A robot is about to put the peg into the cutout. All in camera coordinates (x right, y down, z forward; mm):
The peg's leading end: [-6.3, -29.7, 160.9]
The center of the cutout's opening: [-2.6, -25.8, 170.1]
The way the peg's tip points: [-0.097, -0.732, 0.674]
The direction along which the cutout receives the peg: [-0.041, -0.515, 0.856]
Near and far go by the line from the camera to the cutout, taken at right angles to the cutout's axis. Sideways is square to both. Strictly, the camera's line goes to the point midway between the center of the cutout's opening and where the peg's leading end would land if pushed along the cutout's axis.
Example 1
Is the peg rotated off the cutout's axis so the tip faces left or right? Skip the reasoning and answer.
Left

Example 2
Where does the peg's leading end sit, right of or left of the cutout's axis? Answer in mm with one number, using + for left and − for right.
3.7

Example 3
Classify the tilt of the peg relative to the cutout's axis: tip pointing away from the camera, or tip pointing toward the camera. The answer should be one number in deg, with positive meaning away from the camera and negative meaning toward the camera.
-16

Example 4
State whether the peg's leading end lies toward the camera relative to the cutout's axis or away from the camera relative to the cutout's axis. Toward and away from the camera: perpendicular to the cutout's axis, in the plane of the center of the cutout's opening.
Toward
